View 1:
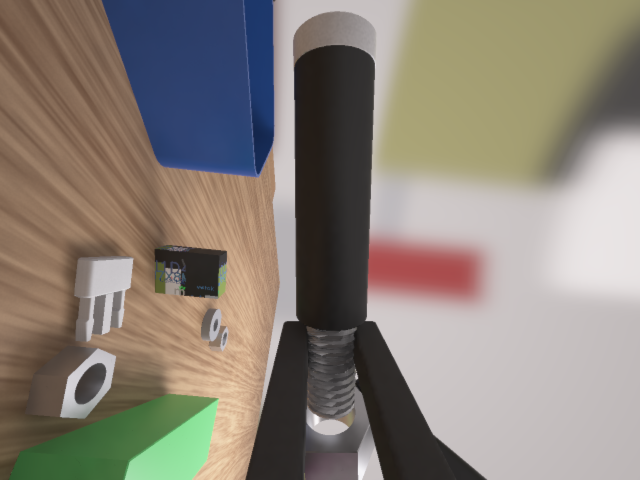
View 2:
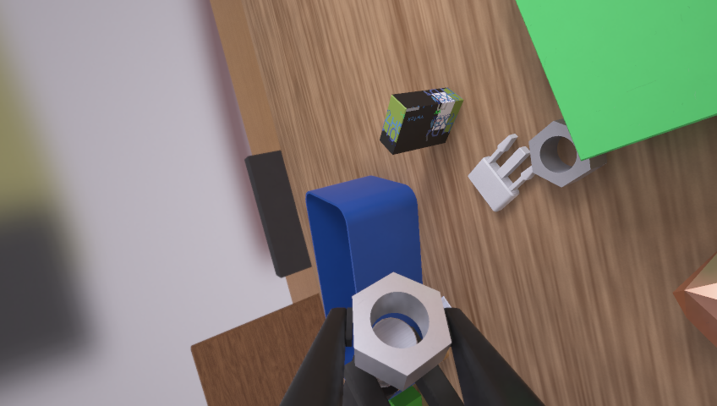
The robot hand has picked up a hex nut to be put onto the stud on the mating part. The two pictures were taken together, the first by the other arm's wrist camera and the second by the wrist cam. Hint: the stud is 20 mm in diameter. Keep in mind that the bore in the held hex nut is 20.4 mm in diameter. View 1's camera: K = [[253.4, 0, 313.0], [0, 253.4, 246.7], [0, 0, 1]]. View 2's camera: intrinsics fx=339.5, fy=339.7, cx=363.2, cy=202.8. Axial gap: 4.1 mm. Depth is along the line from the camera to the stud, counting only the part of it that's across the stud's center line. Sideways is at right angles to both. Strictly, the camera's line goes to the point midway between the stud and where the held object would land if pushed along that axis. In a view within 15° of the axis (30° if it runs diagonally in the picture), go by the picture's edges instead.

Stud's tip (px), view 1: (330, 400)
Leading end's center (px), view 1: (329, 409)
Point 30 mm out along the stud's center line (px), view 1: (329, 466)
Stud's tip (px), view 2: (393, 341)
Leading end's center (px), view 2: (396, 338)
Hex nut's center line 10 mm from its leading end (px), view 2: (398, 326)
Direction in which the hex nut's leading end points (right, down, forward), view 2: [0.00, 0.69, 0.72]
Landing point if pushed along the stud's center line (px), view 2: (394, 341)
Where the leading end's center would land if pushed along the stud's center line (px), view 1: (329, 400)
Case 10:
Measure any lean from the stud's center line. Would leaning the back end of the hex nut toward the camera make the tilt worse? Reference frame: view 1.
No
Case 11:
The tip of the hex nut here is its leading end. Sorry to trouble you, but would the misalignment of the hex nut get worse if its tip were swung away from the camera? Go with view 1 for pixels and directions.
No
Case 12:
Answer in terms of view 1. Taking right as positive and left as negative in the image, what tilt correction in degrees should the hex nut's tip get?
3°
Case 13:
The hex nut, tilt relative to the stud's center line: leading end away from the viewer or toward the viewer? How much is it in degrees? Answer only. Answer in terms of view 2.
0°
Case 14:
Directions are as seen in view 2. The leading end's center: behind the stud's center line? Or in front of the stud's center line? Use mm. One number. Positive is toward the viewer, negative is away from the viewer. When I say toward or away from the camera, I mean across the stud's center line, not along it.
0
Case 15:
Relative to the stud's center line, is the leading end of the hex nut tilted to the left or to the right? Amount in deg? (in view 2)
Right, 8°
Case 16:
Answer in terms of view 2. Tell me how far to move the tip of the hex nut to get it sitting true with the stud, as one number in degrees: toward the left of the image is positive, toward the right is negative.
8°
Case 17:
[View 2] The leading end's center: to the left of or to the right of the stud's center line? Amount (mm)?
0 mm
